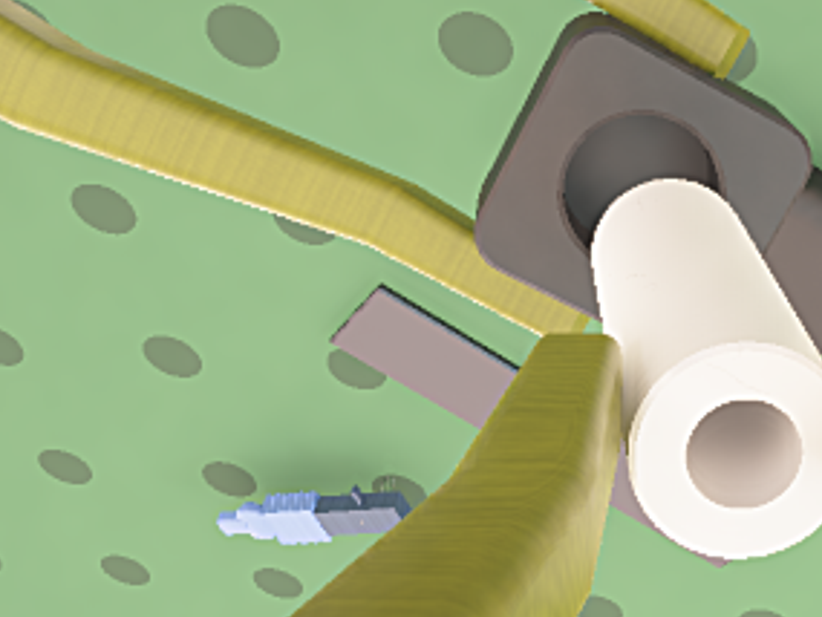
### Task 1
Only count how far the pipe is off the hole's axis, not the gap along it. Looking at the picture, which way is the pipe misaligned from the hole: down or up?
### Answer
Down
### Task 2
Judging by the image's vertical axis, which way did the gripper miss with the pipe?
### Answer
Down
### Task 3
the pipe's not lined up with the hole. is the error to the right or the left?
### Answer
to the right
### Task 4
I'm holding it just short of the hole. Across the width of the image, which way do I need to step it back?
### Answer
To the left.
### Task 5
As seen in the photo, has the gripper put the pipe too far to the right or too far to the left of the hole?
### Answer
It has put it too far to the right.
